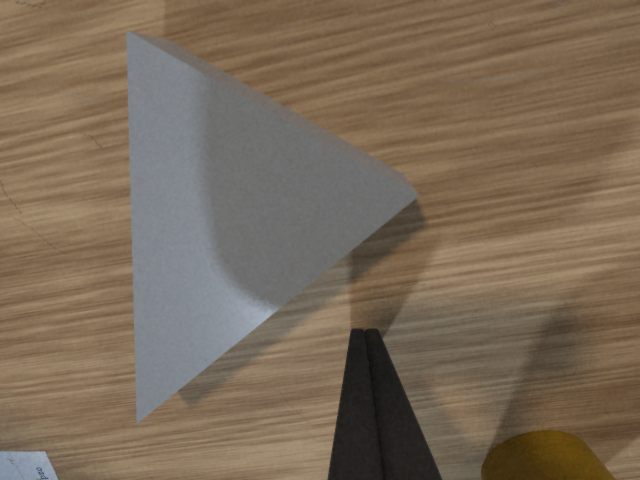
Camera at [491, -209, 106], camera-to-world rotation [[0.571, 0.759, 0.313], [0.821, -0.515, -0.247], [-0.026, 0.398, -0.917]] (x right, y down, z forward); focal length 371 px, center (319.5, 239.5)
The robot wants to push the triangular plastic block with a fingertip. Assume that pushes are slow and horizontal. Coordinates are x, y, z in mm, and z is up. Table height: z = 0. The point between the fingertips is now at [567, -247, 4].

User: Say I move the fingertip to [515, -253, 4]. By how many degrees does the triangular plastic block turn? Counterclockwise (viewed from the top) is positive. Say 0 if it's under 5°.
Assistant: 0

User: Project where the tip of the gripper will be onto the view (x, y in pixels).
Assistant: [254, 240]
